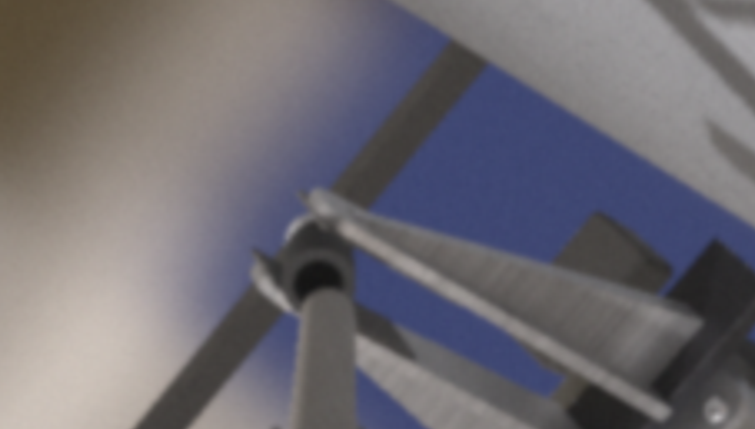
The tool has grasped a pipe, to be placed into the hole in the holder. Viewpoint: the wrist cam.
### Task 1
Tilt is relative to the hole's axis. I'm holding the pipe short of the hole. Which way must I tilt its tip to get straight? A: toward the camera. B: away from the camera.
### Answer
A

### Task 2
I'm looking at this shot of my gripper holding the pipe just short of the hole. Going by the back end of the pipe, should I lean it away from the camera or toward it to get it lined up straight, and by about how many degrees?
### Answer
Away from the camera, 3°

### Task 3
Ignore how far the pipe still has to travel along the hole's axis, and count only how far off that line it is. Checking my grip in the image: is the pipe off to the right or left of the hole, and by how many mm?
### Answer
Right, 1.6 mm

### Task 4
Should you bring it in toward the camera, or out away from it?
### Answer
In toward the camera

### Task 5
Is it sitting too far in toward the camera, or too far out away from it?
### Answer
Too far out away from it
